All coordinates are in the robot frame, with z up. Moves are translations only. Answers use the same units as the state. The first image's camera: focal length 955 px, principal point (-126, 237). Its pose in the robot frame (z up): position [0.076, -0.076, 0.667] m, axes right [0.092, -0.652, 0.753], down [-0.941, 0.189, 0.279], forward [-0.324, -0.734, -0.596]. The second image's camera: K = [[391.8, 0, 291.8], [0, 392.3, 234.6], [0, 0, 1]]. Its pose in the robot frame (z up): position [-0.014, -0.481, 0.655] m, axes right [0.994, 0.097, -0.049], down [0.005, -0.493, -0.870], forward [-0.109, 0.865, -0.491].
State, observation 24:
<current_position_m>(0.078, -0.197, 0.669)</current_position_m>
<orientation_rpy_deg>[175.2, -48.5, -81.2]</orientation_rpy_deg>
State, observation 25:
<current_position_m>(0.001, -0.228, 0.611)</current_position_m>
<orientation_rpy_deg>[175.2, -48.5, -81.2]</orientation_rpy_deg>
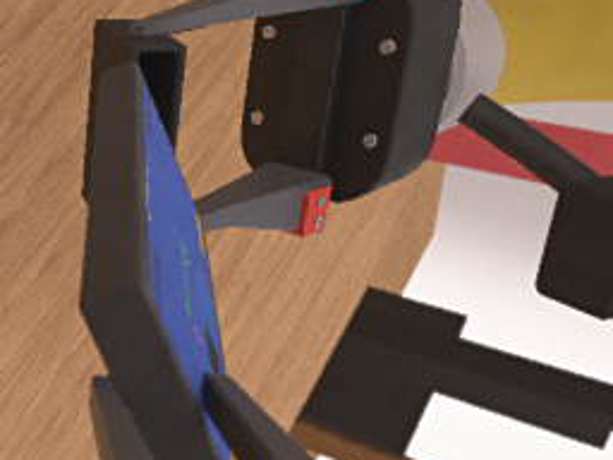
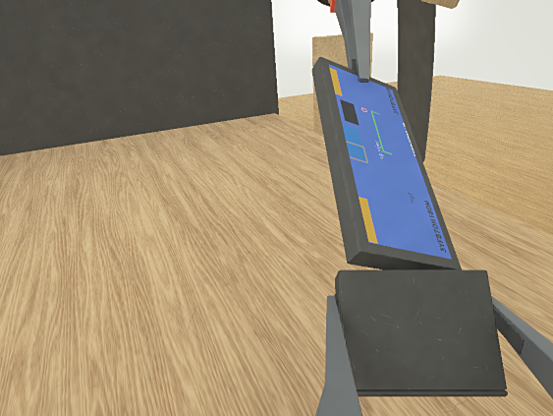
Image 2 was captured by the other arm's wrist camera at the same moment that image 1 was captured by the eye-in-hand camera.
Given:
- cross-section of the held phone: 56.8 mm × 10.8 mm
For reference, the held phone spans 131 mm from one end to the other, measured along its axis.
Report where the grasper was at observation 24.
(0.078, -0.197, 0.669)
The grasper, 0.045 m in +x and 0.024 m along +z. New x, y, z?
(0.046, -0.228, 0.635)
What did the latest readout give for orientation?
[175.2, -48.5, -81.2]
